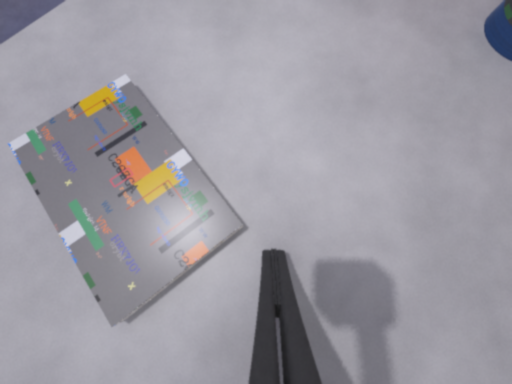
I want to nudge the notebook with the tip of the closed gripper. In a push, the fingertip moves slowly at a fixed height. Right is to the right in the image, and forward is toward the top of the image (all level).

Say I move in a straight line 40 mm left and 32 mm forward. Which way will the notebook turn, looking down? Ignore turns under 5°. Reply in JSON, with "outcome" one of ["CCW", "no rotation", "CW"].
{"outcome": "CCW"}

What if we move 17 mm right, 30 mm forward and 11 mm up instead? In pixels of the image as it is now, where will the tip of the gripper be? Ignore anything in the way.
(304, 198)
